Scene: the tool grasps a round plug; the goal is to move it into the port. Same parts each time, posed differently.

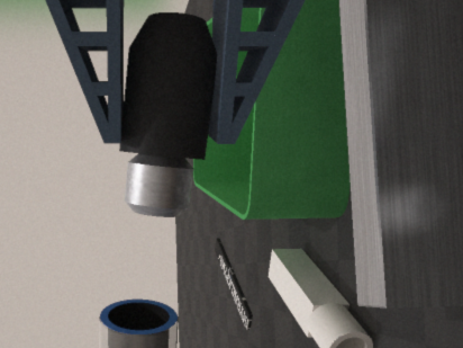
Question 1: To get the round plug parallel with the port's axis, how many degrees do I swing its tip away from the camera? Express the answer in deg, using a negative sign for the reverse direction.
8
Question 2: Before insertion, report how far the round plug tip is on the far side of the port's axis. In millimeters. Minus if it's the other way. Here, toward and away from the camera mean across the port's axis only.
0
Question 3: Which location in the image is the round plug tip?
[155, 213]
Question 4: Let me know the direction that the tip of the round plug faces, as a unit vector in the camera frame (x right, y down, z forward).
[-0.10, 0.98, 0.20]

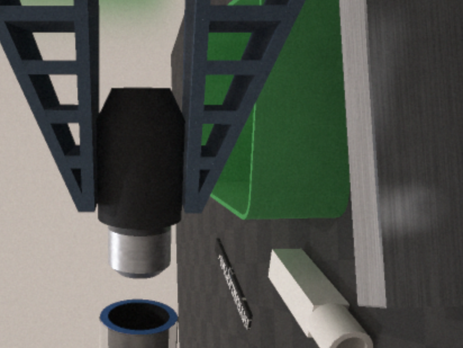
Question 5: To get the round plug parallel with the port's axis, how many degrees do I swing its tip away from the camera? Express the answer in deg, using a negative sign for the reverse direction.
0
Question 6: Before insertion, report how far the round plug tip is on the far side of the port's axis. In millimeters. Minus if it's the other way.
0
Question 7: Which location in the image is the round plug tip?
[139, 270]
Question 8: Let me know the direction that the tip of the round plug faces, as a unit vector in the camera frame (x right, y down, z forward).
[0.00, 0.95, 0.32]

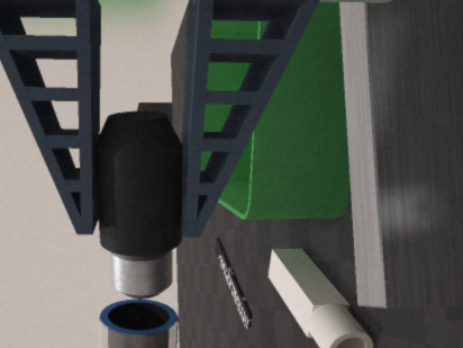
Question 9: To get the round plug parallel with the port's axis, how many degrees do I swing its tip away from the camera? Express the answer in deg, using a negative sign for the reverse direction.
-5
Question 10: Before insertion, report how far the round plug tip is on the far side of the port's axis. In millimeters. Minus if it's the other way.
2
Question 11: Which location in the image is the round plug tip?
[142, 288]
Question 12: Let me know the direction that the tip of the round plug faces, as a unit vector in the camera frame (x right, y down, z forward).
[0.04, 0.91, 0.41]

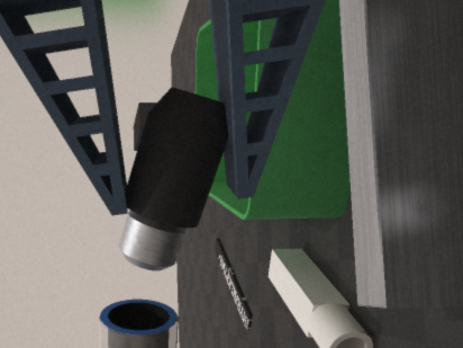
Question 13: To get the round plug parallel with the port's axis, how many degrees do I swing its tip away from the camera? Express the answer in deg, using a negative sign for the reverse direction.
1
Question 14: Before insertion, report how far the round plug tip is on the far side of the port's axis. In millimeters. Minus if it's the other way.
6
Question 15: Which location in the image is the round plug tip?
[144, 261]
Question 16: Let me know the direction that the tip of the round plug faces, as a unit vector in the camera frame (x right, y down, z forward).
[-0.28, 0.91, 0.30]

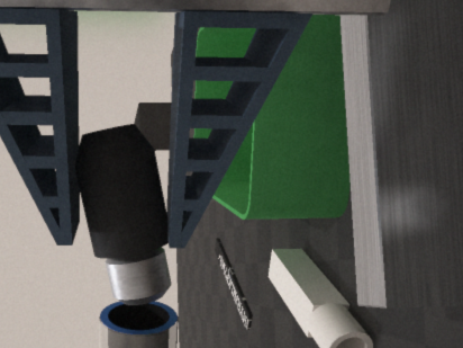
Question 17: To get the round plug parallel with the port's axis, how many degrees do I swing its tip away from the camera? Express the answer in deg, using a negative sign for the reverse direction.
7
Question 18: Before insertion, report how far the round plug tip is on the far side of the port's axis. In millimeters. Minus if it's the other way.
2
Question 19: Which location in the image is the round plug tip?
[143, 297]
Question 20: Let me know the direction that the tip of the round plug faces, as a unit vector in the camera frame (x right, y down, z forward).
[0.20, 0.96, 0.19]
